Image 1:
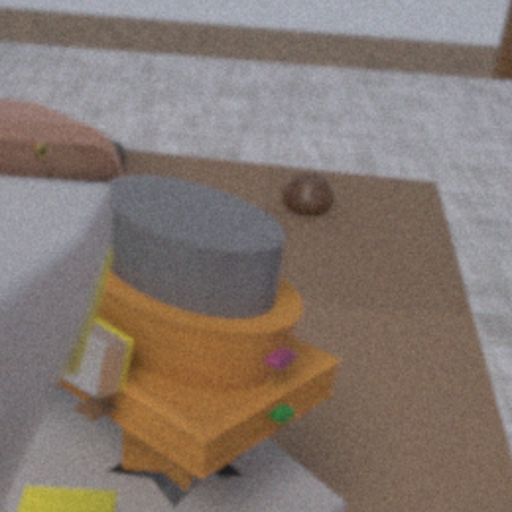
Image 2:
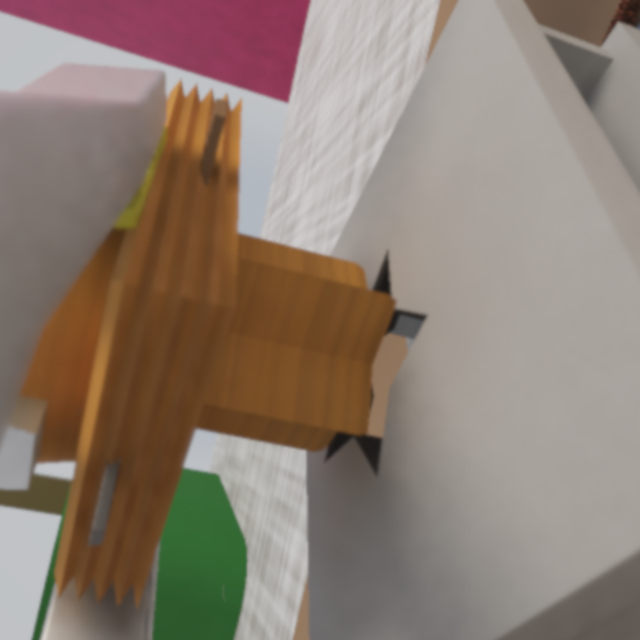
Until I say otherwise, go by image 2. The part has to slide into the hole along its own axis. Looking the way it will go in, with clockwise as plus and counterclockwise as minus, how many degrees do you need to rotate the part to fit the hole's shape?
+11°

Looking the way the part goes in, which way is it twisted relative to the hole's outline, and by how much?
Counterclockwise, 11°
